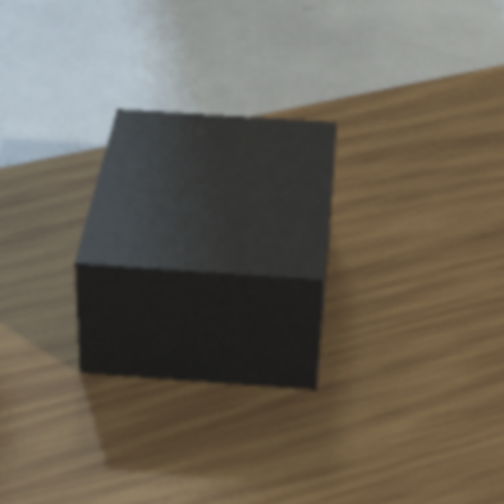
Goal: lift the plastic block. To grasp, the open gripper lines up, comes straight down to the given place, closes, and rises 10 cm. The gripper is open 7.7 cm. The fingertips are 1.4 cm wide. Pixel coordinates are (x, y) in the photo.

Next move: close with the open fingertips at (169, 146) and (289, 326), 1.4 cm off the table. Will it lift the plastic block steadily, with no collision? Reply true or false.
false
